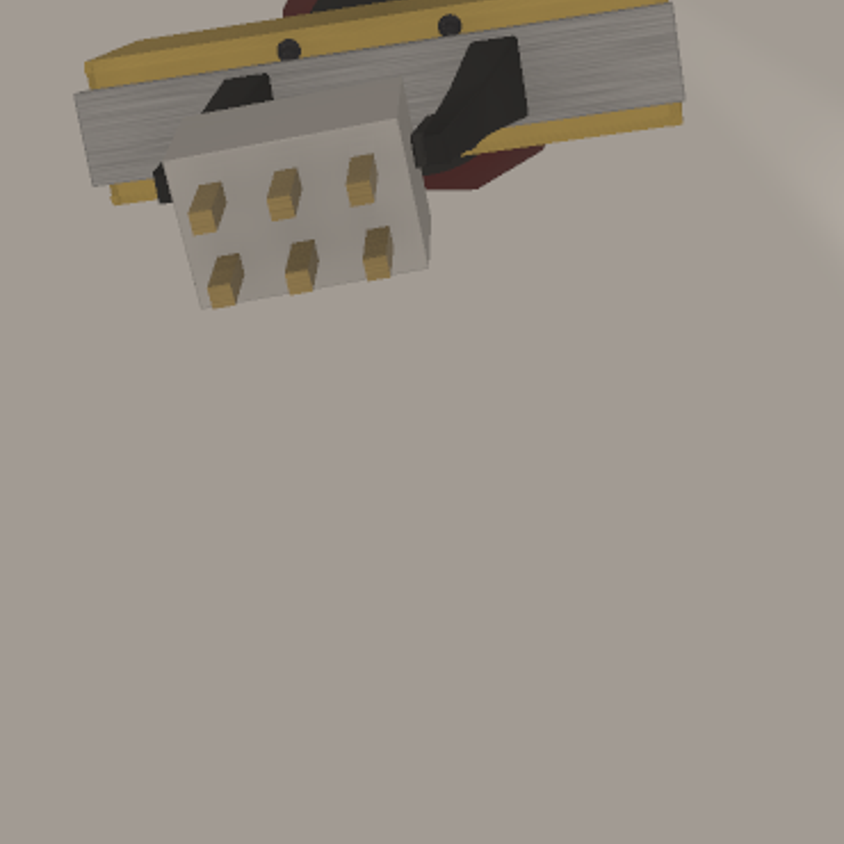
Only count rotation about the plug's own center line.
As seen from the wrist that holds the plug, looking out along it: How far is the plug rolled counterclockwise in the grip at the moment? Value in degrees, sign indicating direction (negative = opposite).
-1
